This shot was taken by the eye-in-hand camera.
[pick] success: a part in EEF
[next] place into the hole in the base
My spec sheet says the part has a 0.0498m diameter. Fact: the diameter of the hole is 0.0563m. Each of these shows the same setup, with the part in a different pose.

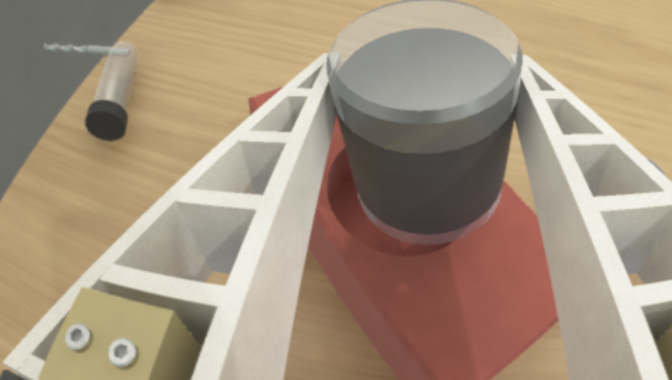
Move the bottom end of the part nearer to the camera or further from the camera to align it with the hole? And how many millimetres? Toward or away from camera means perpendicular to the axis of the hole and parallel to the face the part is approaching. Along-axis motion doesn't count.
further, 3 mm

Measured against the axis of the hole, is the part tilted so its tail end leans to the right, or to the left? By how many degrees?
left, 13°
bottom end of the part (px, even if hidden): (429,183)
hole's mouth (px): (402,187)

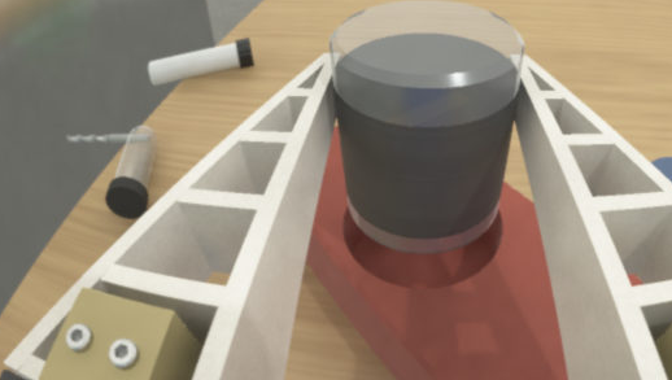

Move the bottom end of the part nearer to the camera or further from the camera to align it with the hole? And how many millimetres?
0 mm

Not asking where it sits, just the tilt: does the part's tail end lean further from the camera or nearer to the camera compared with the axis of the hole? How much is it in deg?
0°

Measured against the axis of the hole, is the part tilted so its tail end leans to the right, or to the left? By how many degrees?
0°
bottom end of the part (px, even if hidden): (423,197)
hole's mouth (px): (423,221)

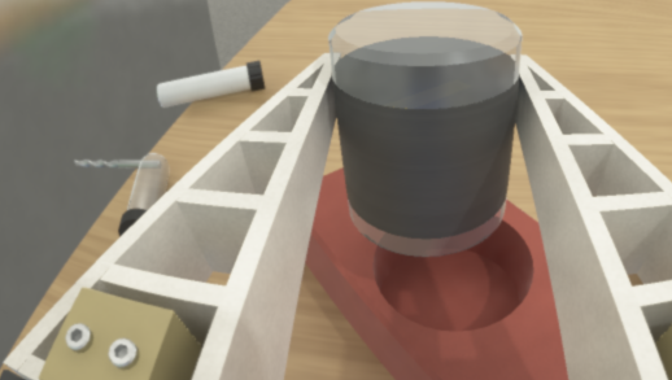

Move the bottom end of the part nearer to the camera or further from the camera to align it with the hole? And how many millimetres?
nearer, 5 mm

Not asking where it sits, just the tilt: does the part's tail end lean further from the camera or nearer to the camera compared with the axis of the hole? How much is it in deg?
further, 5°

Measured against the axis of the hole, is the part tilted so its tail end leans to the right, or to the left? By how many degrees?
left, 2°
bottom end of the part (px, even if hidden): (427,204)
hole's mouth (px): (454,261)

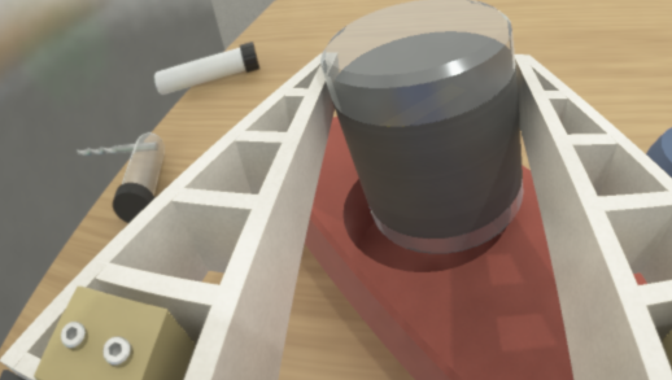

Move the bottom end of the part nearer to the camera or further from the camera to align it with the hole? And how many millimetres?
0 mm

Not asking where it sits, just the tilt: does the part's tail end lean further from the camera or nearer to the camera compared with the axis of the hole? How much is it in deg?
further, 1°

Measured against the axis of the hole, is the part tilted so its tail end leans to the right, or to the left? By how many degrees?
left, 6°
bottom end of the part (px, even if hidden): (447,197)
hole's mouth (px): (426,203)

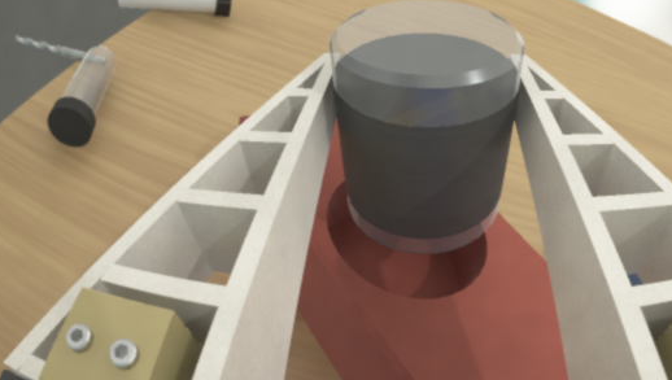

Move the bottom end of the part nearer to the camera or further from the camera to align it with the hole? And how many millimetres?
nearer, 6 mm

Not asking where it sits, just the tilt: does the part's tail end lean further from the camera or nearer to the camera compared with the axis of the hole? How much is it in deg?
nearer, 6°

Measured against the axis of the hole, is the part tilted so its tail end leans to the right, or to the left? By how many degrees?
left, 17°
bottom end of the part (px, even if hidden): (423,197)
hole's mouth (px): (410,226)

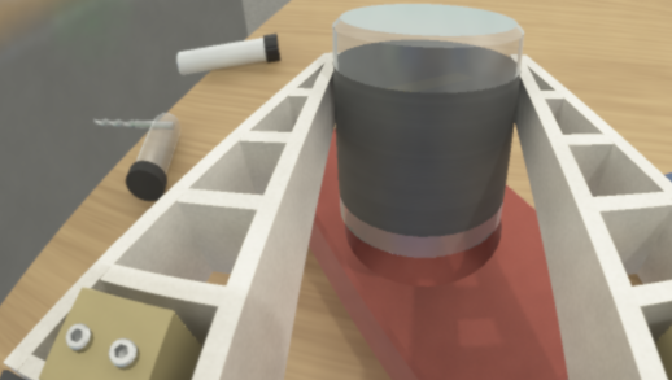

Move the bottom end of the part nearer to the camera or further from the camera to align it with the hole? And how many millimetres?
further, 11 mm

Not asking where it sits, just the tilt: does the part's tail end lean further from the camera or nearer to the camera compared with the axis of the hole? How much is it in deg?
further, 12°

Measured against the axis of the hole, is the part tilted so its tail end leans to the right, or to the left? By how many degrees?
right, 1°
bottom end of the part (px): (420,209)
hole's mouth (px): (423,220)

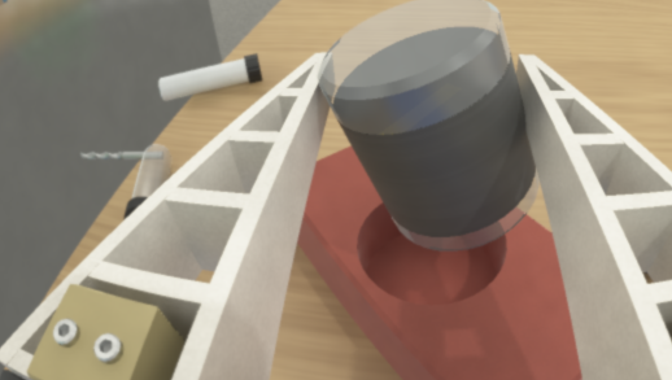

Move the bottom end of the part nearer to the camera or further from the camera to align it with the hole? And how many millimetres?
further, 1 mm

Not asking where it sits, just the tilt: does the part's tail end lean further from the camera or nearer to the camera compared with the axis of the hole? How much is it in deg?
nearer, 2°

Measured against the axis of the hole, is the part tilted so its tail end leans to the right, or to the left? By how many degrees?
left, 18°
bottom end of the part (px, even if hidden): (465,192)
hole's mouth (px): (432,240)

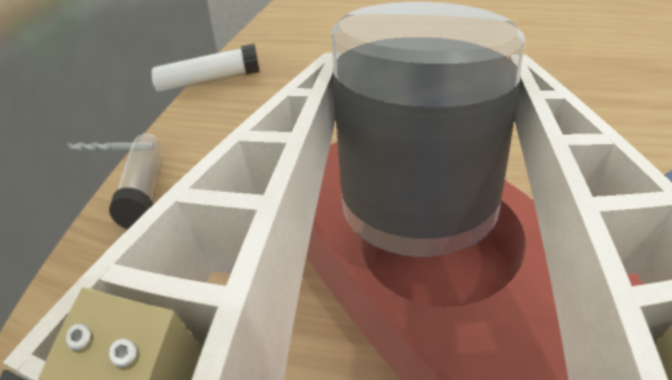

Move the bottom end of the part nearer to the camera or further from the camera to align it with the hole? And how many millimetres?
nearer, 1 mm

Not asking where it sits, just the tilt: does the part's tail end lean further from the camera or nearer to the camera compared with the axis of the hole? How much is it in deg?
further, 7°

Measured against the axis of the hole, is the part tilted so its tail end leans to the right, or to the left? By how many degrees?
right, 1°
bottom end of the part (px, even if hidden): (420,204)
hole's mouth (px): (443,236)
